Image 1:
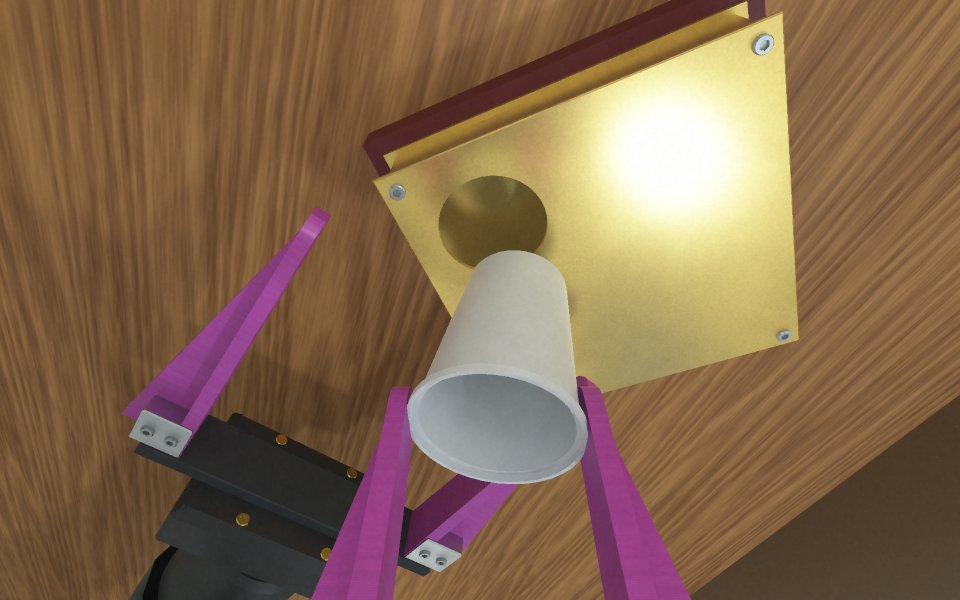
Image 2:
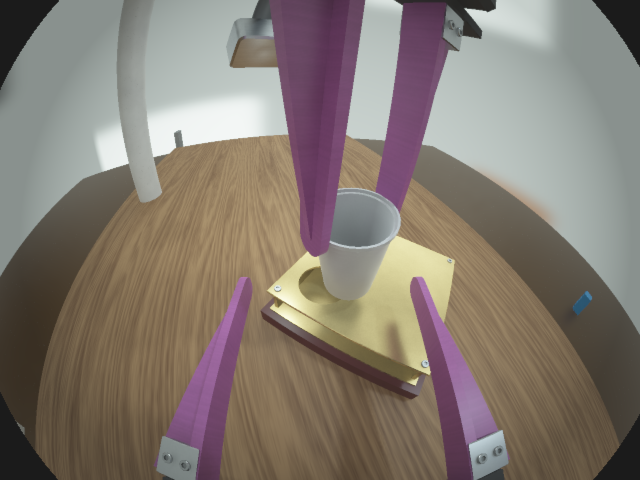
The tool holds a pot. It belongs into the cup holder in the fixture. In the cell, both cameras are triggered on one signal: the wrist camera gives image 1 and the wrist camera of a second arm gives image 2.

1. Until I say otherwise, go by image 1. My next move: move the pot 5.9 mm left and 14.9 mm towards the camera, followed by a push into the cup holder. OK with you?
Not yet. Swing the pot's tail end 9° right and 2° towards the camera, pivoting on its leading end. Then make that move, and push it straight in.
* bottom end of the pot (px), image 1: [516, 291]
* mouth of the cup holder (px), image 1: [492, 227]
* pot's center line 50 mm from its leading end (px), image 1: [495, 425]
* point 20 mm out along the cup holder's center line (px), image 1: [494, 261]
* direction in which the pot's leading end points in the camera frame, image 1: [0.15, -0.63, 0.76]
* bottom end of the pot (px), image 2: [347, 278]
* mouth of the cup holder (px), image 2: [323, 283]
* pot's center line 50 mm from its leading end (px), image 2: [354, 217]
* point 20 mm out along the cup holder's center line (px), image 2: [325, 263]
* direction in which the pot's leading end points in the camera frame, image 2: [0.02, 0.68, 0.73]
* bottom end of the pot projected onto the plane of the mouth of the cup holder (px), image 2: [344, 293]
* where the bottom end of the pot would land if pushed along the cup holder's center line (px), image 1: [514, 265]
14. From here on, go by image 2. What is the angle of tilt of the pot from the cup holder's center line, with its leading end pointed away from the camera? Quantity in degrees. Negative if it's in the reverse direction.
8
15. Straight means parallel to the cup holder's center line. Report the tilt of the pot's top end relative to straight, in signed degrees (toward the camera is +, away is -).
+8°
